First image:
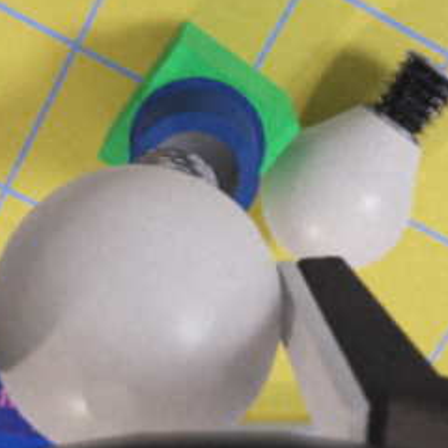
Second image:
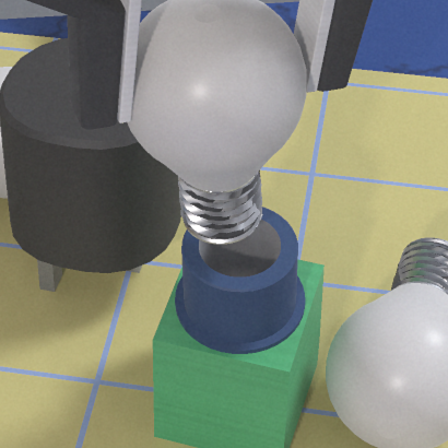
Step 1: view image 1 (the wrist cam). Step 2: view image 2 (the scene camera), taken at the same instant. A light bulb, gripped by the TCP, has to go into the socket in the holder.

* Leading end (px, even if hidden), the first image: (170, 191)
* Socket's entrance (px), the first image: (193, 176)
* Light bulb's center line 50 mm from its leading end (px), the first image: (119, 368)
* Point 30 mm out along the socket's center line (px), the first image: (185, 250)
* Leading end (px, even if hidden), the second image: (222, 215)
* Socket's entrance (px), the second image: (239, 245)
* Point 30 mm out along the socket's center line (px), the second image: (239, 146)
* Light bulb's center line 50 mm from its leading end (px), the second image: (209, 36)
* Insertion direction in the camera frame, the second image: [0.04, 0.66, 0.75]
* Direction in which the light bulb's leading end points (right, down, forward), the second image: [0.08, 0.65, 0.76]
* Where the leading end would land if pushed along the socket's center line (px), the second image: (222, 246)
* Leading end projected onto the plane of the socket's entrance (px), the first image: (174, 170)
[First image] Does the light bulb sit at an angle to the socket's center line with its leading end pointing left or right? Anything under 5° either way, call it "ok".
ok
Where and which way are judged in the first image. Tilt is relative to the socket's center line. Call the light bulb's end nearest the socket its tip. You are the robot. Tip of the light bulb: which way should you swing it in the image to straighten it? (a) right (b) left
b
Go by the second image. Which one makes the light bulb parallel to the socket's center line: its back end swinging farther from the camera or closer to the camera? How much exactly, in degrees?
Farther, 0.8°
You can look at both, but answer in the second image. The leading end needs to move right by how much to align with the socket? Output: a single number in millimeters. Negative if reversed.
+3.6
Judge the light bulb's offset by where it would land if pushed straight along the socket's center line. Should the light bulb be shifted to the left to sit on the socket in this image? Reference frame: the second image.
No
